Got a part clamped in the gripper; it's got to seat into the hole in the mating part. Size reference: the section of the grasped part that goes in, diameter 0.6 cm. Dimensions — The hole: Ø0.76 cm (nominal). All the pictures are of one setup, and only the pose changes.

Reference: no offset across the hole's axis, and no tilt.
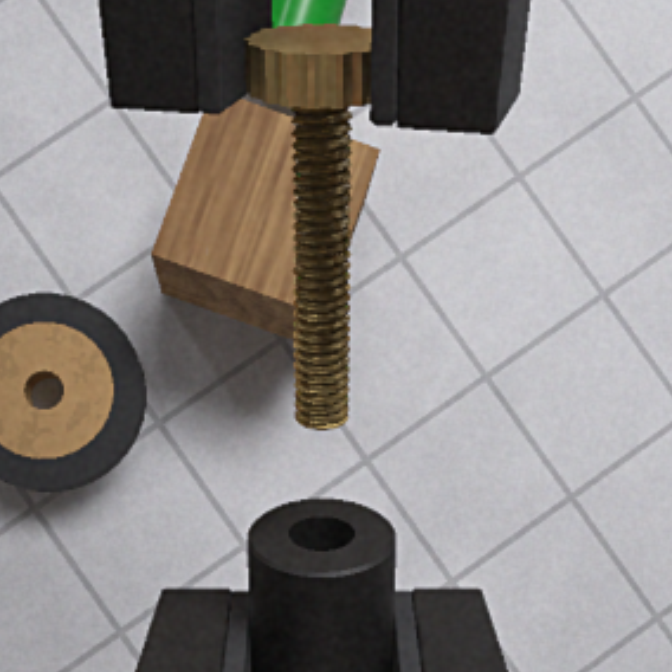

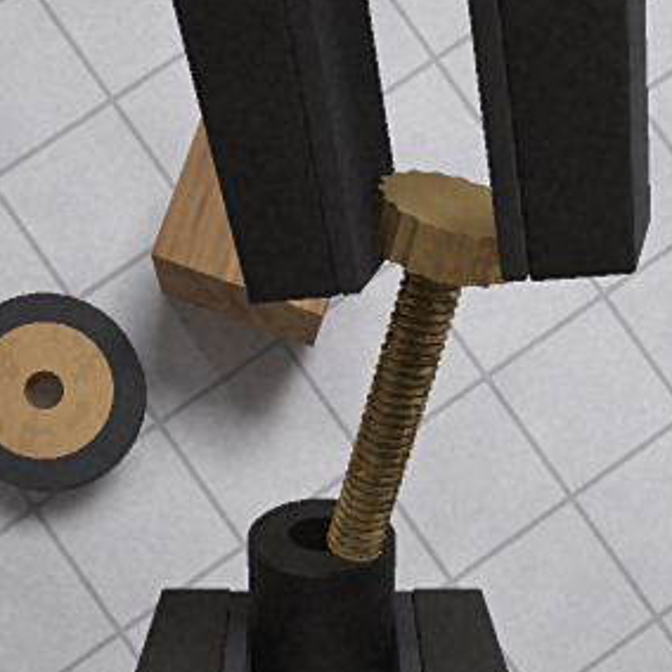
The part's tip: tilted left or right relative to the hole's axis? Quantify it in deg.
Left, 13°
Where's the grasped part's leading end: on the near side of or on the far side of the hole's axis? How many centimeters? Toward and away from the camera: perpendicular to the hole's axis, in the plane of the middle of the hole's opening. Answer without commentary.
Near side, 0.82 cm
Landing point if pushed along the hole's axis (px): (352, 573)
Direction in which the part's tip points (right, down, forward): [-0.22, 0.80, 0.56]

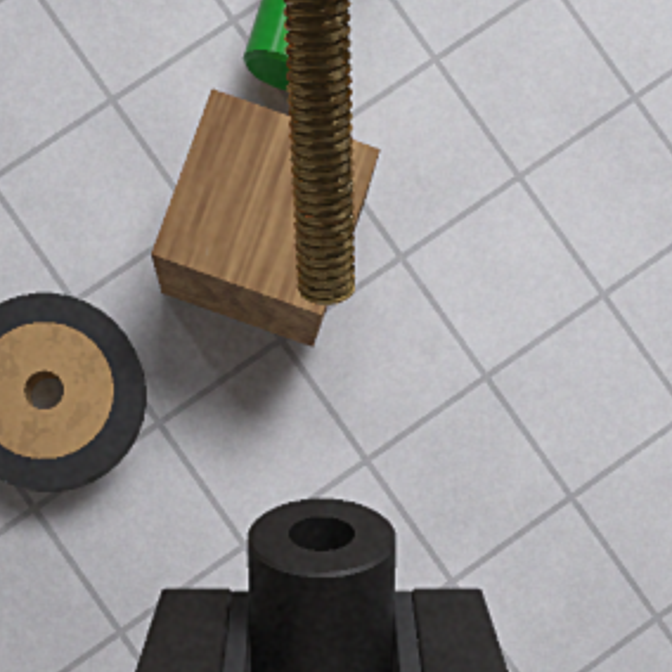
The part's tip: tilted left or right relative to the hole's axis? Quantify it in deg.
Right, 2°
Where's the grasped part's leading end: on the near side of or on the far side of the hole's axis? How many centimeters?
Near side, 0.19 cm
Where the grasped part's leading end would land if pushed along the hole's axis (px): (326, 542)
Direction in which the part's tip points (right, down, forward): [0.03, 0.75, 0.66]

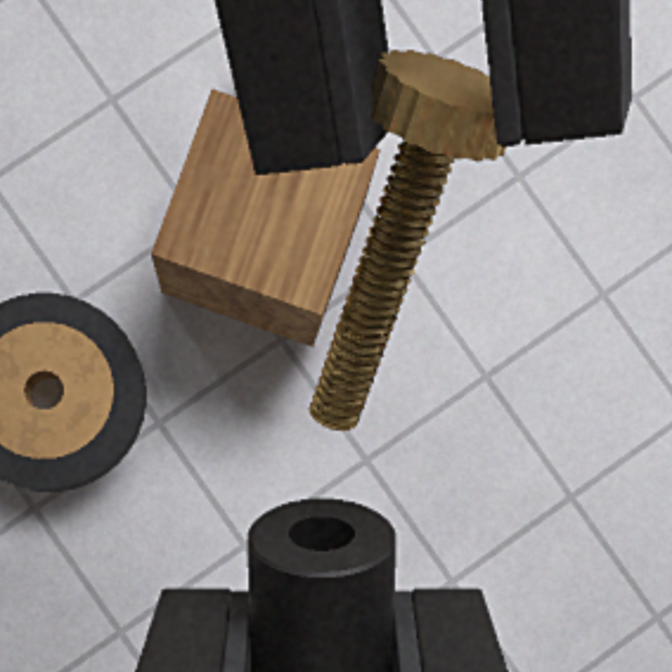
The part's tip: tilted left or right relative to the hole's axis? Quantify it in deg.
Left, 16°
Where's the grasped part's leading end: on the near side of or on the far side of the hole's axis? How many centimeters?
Far side, 0.53 cm
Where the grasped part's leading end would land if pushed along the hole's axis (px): (332, 510)
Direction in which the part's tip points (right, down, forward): [-0.28, 0.78, 0.56]

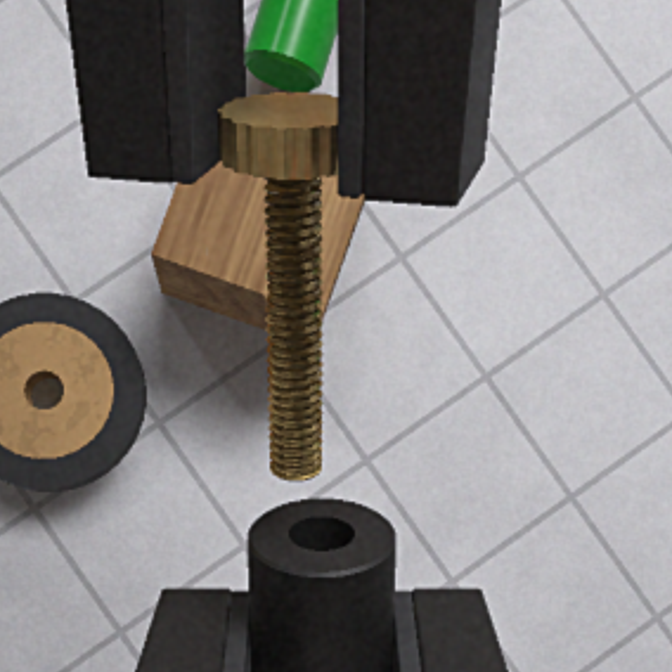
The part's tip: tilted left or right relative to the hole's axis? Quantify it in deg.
0°
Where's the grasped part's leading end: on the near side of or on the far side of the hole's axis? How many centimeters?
Far side, 0.11 cm
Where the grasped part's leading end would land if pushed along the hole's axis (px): (296, 528)
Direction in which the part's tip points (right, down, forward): [0.00, 0.86, 0.50]

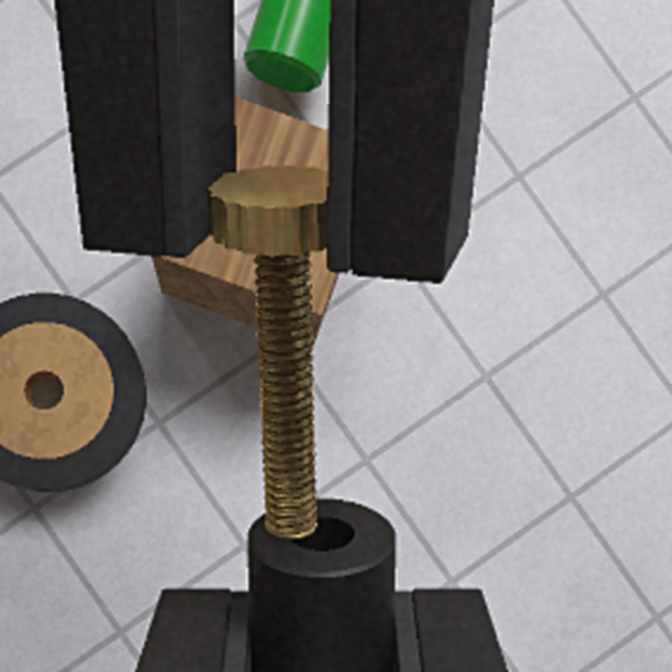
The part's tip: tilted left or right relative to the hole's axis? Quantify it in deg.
Right, 1°
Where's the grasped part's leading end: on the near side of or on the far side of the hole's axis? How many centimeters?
Far side, 0.11 cm
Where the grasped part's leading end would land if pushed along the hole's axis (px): (291, 528)
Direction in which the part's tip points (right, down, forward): [0.02, 0.87, 0.50]
